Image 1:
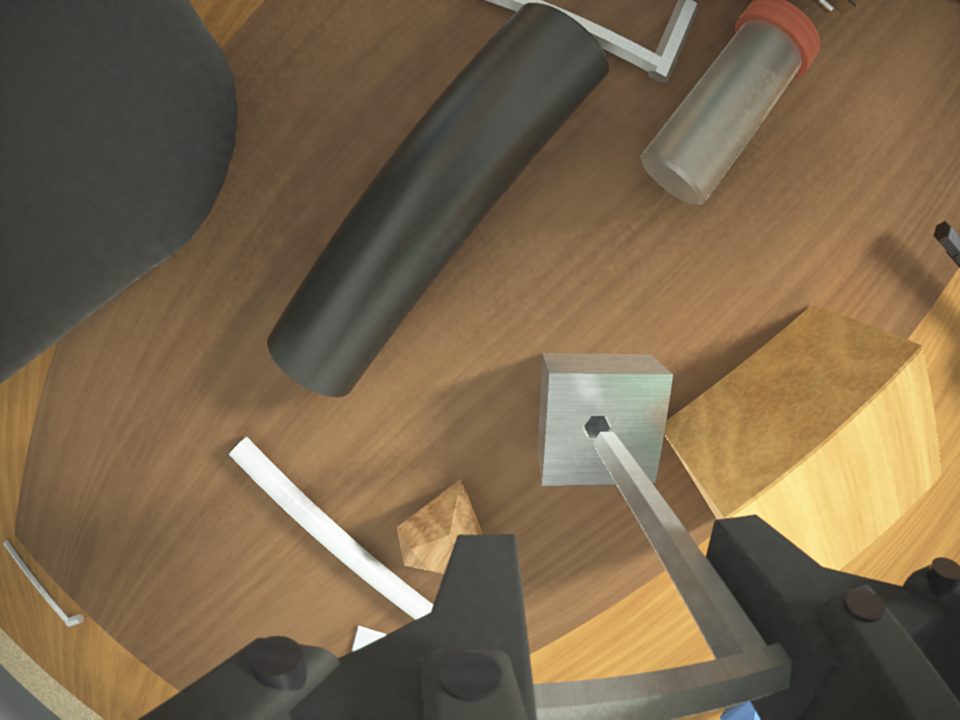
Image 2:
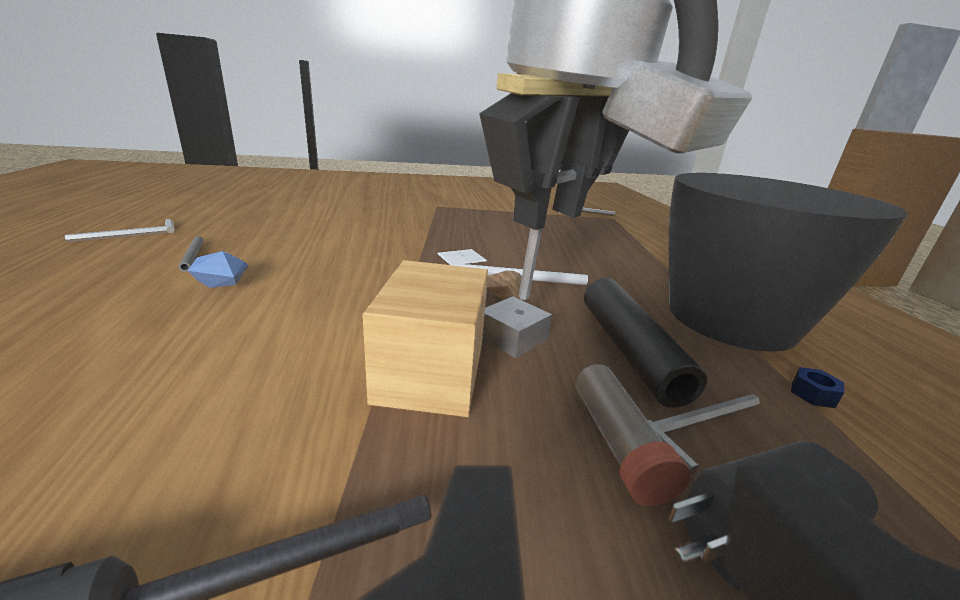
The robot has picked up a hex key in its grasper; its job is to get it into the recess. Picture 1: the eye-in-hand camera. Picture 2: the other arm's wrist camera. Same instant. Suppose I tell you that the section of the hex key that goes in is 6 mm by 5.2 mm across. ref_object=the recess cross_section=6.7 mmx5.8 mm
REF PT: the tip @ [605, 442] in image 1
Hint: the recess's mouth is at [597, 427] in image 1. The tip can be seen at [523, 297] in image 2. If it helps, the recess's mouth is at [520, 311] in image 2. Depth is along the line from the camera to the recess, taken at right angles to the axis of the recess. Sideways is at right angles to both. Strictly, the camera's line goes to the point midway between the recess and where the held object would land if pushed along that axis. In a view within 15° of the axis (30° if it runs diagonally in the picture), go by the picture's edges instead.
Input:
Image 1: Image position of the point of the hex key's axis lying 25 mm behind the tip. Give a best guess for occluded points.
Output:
[641, 495]
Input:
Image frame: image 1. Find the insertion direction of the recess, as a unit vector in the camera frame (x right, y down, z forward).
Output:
[0.04, -0.29, 0.96]
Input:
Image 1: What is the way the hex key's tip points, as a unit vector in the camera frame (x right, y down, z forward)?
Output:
[0.00, -0.21, 0.98]
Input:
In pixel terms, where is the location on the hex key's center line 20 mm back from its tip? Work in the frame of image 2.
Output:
[529, 266]
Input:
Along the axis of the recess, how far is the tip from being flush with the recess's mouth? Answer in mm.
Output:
9 mm
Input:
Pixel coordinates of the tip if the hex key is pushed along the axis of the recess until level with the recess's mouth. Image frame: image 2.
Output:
[521, 312]
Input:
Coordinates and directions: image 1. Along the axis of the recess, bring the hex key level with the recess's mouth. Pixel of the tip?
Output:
[597, 424]
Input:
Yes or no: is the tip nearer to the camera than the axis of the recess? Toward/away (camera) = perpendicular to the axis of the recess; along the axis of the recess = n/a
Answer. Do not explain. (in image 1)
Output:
yes
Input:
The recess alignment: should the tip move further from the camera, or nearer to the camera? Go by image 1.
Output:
further
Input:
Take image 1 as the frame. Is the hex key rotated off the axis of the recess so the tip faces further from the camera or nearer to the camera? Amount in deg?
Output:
3.3 degrees further
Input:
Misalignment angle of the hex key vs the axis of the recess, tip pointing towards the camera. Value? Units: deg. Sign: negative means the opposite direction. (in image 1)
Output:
-3.3
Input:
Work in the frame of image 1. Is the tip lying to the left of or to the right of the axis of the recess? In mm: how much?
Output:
0 mm
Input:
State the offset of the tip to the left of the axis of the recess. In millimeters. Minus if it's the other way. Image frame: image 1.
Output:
0
